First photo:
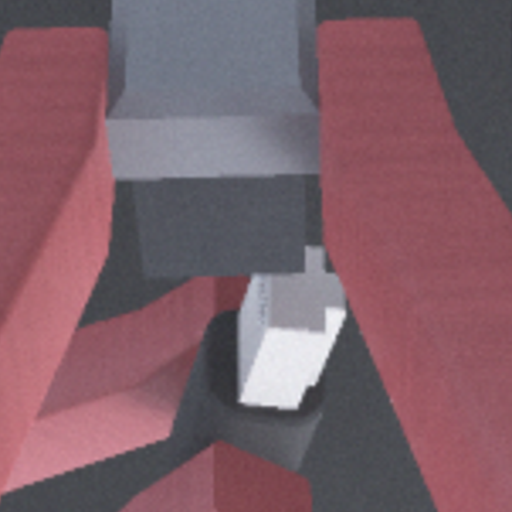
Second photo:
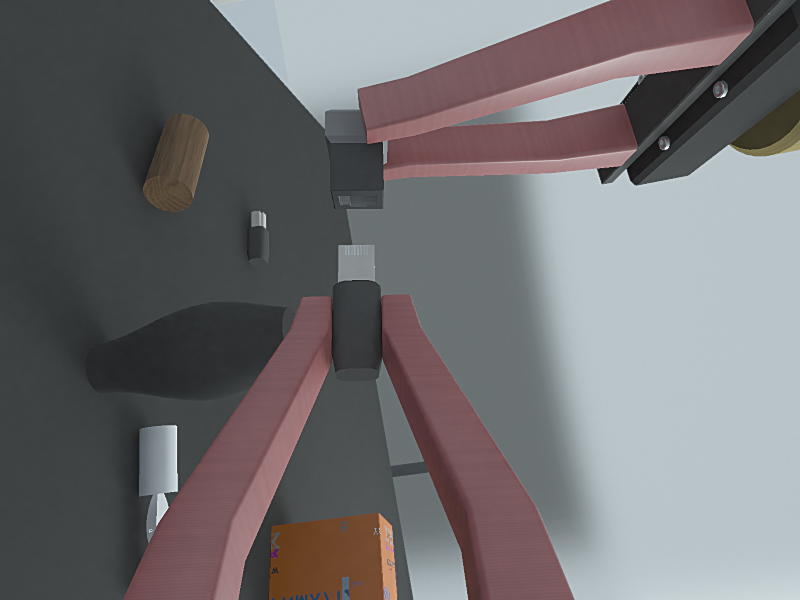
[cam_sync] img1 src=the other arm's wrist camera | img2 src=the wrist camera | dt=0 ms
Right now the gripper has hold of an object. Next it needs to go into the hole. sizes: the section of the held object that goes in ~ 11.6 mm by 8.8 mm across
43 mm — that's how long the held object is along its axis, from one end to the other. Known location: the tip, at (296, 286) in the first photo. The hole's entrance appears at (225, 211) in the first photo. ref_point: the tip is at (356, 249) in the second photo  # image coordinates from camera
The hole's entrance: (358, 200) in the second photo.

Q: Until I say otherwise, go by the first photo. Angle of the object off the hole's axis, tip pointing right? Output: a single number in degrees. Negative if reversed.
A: 14
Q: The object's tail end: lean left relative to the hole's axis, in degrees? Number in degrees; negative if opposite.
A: 14
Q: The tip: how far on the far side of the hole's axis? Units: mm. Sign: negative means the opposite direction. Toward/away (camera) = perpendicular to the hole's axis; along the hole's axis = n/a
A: 0.7
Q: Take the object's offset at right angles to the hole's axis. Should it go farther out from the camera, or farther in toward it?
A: Farther in toward the camera, 0.7 mm.
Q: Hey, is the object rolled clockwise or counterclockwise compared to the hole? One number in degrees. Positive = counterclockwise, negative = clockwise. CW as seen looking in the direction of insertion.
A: 0
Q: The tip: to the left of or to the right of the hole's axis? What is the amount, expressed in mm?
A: 7.2 mm right
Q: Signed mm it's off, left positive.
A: -7.2 mm
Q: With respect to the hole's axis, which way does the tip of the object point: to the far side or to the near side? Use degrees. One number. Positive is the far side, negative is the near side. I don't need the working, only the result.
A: 0
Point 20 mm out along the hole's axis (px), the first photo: (232, 323)
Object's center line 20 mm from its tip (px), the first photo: (257, 387)
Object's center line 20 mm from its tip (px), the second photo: (357, 304)
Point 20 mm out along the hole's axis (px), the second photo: (358, 259)
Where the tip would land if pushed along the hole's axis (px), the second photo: (356, 208)
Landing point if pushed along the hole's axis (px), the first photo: (294, 203)
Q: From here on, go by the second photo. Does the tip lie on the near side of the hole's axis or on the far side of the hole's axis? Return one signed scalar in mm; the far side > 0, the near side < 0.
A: 7.2
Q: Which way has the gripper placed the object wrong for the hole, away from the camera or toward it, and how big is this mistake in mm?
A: Away from the camera, 7.2 mm.
